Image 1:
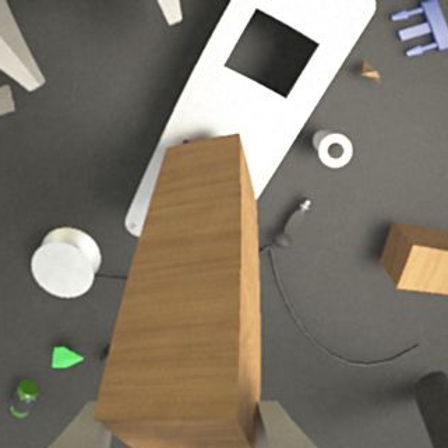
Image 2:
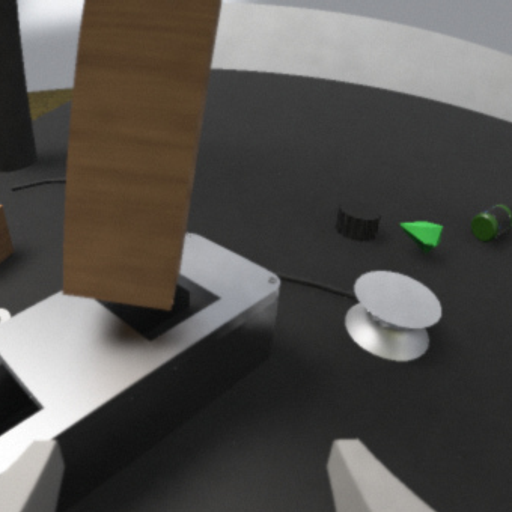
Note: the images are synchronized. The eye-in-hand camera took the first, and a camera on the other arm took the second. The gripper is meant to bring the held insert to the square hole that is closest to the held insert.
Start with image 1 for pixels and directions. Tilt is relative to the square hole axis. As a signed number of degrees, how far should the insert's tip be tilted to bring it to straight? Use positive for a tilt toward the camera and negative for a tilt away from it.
-13°
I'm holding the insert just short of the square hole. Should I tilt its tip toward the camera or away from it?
Away from the camera.
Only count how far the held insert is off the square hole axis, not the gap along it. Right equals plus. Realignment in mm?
-7 mm
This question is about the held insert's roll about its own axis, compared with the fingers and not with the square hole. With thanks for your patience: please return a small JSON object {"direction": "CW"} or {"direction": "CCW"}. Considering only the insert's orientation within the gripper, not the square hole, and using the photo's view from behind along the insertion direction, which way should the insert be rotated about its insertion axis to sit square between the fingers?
{"direction": "CW"}
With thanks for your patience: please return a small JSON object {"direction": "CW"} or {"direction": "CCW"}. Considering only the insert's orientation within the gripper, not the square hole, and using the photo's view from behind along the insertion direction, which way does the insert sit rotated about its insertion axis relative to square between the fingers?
{"direction": "CCW"}
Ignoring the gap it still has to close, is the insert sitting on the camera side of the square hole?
Yes
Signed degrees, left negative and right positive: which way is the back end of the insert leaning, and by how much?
-4°
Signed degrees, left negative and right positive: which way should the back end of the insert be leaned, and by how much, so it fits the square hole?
+4°
